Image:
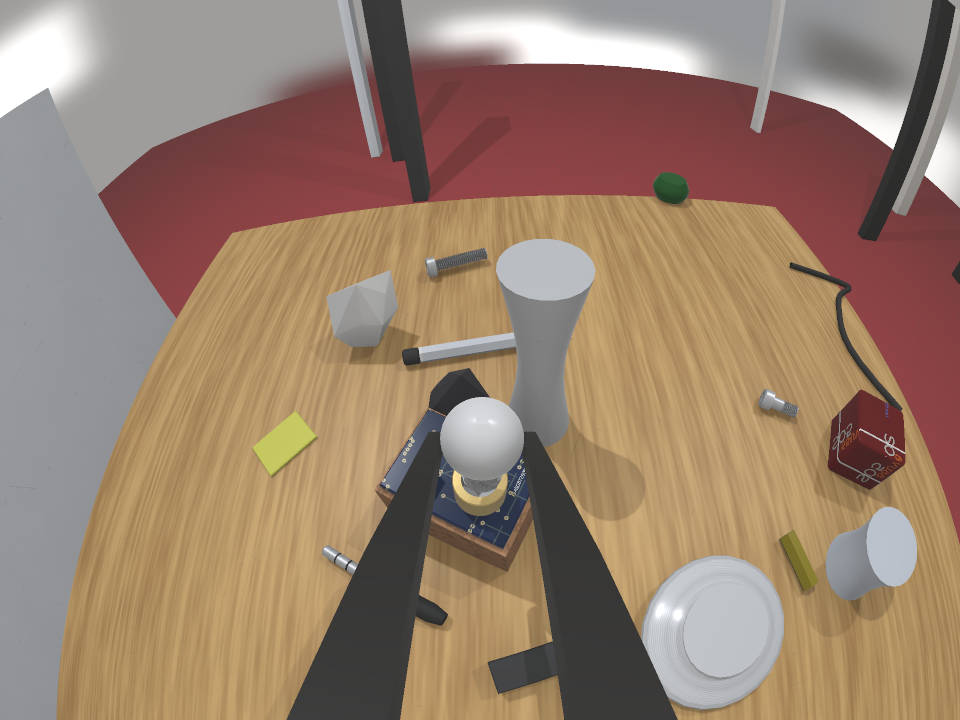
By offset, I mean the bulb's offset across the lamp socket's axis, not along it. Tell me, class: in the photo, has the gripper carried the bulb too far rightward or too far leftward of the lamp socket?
It has carried it too far rightward.
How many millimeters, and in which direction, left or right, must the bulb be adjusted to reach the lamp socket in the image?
0.8 mm, left
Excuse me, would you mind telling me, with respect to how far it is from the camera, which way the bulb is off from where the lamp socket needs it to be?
Too near the camera
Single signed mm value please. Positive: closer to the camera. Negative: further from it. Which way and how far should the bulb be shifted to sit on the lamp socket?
-3.8
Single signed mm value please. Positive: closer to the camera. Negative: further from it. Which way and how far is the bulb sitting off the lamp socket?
3.8
